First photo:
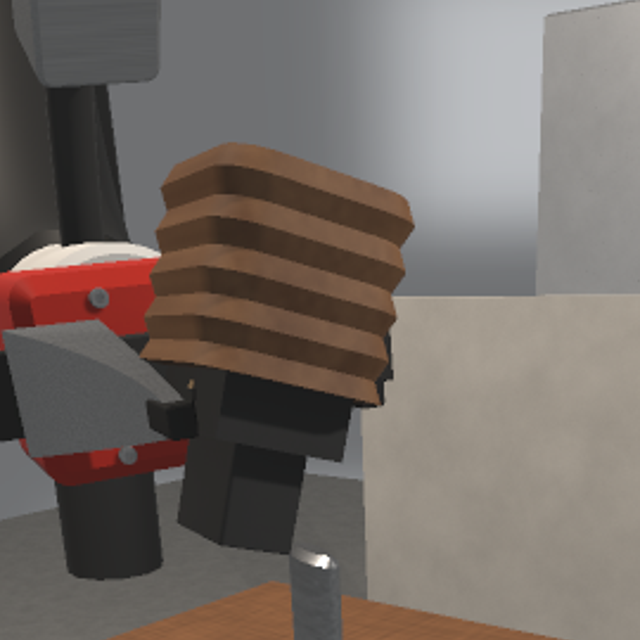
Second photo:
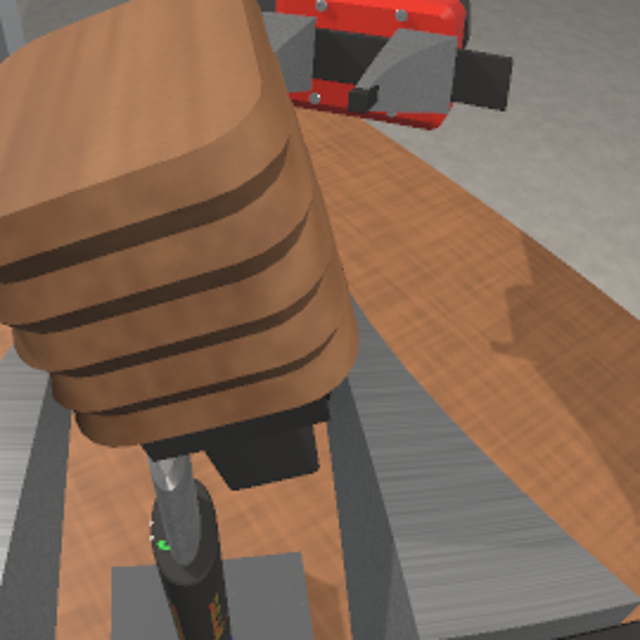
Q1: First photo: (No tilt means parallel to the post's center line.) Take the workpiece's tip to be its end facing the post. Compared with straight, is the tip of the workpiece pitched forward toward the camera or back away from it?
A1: The tip is pitched forward toward the camera.
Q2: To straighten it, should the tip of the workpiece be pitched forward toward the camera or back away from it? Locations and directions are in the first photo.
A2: The tip should be pitched back away from the camera.
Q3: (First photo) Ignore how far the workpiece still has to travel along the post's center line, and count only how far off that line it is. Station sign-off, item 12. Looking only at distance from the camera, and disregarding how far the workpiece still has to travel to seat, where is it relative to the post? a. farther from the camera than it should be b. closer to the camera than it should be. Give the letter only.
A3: b
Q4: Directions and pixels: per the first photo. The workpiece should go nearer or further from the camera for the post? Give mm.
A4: Further, 7.2 mm.
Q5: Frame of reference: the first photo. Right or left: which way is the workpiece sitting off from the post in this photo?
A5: left
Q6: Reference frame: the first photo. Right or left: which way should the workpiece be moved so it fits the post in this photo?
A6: right
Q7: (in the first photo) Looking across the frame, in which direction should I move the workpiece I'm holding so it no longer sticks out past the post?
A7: To the right.
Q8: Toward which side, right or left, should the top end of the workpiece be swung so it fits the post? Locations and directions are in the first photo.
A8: left
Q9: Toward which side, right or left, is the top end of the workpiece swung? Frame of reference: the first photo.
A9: right
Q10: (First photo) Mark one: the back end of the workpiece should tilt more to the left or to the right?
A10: left
